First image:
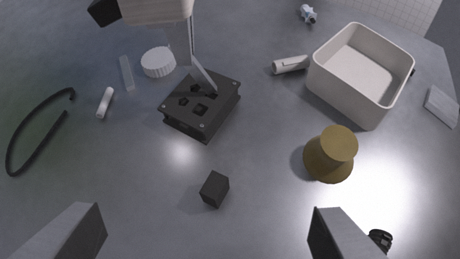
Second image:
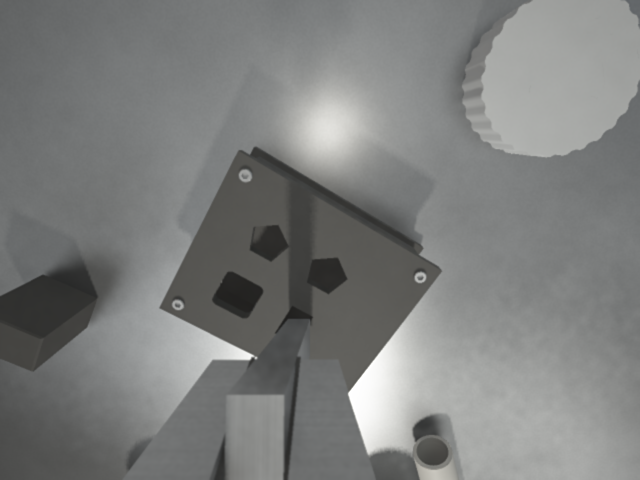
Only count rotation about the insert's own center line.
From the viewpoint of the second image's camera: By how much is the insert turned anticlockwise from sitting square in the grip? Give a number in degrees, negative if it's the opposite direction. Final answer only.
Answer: 0
